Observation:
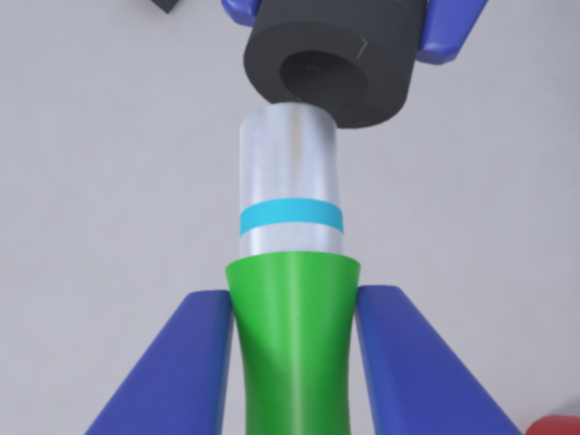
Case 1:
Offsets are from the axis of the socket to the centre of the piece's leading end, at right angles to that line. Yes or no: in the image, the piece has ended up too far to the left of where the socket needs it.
Yes
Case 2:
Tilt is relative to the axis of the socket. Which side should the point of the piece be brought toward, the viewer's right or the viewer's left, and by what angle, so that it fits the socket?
The viewer's right, 16°
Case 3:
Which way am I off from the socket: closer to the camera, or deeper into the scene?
Closer to the camera.
